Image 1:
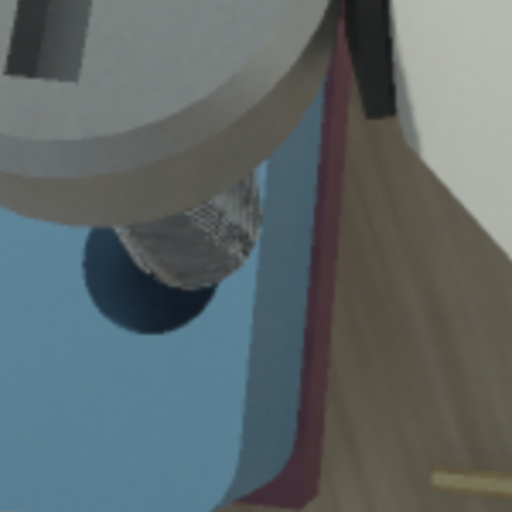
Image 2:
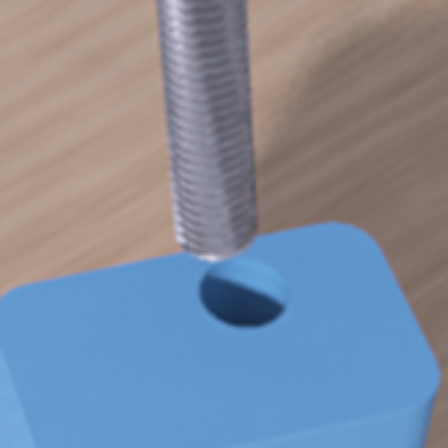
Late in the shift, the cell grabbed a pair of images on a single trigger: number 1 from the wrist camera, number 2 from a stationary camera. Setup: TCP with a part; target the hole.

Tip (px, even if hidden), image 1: [192, 218]
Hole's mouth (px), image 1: [152, 259]
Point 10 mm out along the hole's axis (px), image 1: [139, 254]
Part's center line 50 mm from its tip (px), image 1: [161, 134]
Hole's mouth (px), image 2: [243, 293]
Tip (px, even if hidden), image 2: [216, 232]
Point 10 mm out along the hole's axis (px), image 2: [247, 266]
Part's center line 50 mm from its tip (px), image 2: [206, 78]
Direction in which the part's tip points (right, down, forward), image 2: [0.13, 0.74, 0.66]
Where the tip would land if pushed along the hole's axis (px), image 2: [211, 272]
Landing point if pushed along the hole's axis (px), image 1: [209, 228]
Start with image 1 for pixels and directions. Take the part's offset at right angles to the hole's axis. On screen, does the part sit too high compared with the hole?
Yes
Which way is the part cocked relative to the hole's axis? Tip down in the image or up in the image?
Down
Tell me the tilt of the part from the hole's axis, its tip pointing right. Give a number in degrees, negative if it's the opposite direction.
-6
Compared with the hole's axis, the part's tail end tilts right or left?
Right
